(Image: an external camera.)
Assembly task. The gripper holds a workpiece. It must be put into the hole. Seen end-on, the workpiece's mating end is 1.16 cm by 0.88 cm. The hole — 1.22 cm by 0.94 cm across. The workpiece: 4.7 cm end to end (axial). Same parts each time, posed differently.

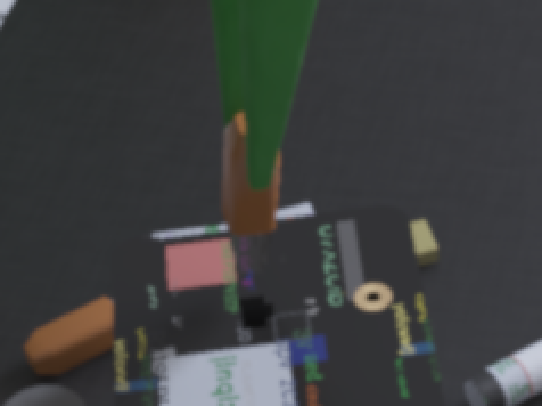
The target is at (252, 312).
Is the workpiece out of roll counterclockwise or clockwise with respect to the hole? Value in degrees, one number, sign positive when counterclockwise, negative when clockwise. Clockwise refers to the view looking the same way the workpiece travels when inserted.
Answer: 8
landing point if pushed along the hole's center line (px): (251, 289)
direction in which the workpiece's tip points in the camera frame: [-0.13, 0.63, 0.77]

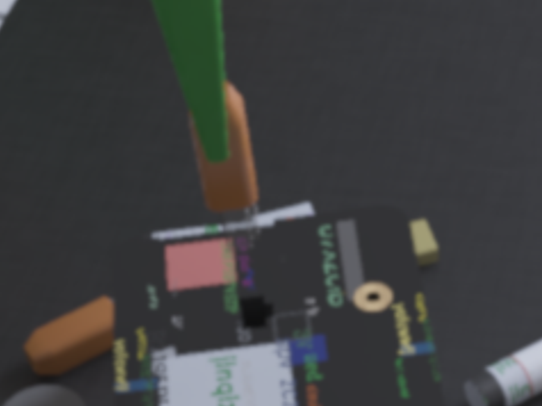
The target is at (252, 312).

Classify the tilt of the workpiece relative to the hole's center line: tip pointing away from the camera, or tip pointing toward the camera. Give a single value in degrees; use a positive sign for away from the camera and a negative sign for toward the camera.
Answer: 0

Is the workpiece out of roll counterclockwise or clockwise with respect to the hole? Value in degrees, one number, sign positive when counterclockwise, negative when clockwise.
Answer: 0
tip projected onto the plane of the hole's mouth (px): (252, 312)
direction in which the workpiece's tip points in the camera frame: [0.04, 0.62, 0.78]

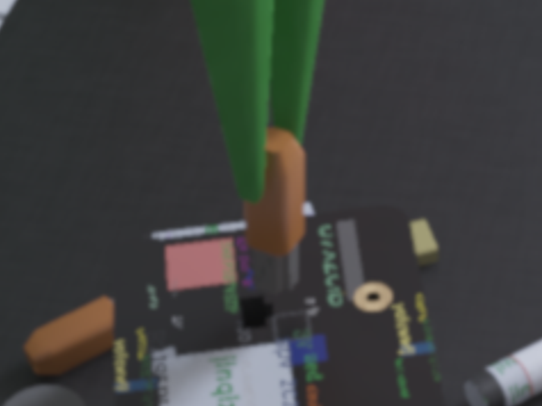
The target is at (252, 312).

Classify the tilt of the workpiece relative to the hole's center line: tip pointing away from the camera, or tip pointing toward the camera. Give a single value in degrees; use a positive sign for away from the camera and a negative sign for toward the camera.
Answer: -2

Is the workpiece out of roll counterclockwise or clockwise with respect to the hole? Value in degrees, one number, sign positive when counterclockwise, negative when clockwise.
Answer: -31
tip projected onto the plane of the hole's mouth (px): (280, 308)
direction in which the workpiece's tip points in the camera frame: [-0.06, 0.66, 0.75]

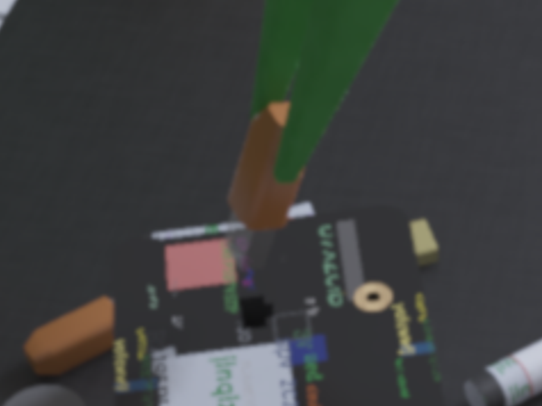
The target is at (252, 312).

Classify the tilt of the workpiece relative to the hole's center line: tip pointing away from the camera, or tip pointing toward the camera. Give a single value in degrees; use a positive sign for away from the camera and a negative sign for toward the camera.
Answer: 0

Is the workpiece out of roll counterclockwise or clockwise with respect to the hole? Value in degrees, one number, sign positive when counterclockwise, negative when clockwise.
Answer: 20
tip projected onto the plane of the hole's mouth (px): (253, 312)
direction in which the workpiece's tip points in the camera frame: [-0.32, 0.65, 0.69]

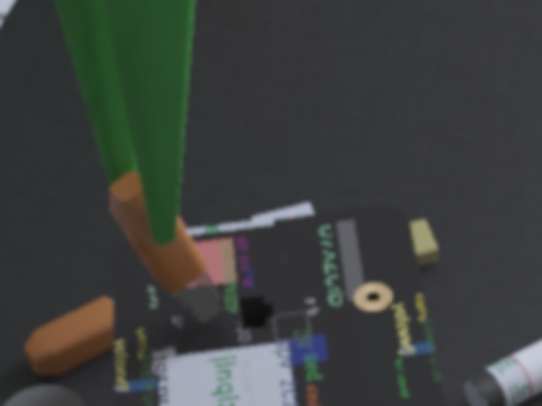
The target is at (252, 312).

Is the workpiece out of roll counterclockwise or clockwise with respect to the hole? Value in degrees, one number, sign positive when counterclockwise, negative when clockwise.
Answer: 29
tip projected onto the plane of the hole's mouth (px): (205, 320)
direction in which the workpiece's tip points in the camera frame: [0.28, 0.56, 0.78]

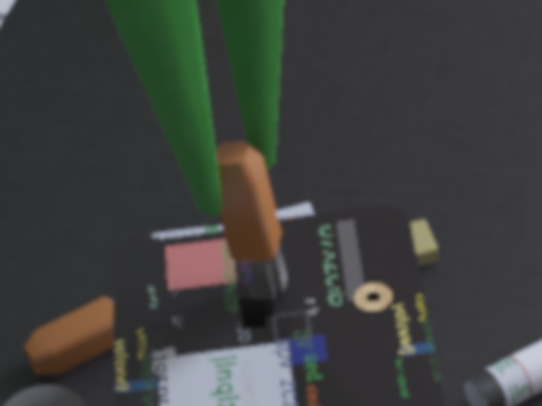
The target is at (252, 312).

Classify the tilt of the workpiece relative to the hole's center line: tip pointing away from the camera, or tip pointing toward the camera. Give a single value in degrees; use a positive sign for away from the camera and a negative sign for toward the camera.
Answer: -2

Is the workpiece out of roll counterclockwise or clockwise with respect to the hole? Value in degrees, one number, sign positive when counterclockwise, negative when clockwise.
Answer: -14
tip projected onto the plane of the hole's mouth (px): (266, 286)
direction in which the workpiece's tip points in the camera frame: [0.11, 0.64, 0.76]
